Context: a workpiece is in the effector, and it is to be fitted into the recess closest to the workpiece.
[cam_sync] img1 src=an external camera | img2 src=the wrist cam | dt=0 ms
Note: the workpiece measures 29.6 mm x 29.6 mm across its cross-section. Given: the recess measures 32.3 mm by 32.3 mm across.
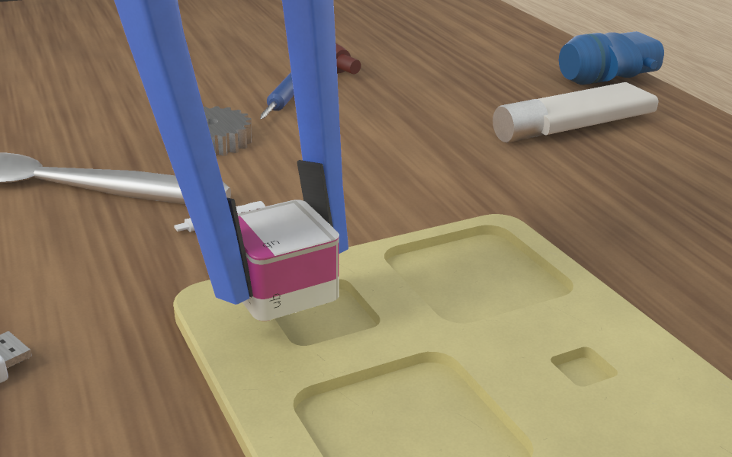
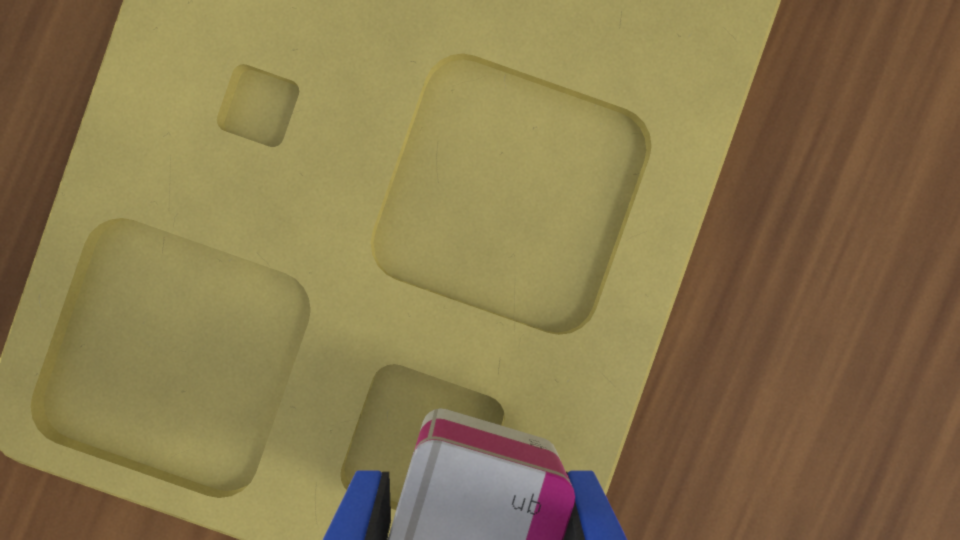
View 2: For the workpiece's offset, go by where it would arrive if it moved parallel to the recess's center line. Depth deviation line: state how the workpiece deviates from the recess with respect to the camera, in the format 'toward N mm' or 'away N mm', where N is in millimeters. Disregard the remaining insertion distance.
away 4.1 mm

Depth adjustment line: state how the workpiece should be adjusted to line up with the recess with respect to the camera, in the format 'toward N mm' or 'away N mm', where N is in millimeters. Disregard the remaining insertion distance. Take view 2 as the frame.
toward 4.1 mm

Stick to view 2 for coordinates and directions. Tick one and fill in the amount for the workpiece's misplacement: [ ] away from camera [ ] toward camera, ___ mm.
Away from camera, 4.1 mm

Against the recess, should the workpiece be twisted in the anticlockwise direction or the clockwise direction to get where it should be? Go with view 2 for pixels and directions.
clockwise

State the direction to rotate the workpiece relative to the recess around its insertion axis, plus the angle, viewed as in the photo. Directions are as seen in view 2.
clockwise, 3°

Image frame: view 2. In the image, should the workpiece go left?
Yes

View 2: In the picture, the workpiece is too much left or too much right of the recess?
Too much right

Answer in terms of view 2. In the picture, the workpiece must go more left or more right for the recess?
More left

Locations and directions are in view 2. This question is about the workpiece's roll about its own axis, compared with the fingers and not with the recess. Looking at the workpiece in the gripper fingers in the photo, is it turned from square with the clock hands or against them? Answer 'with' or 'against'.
with
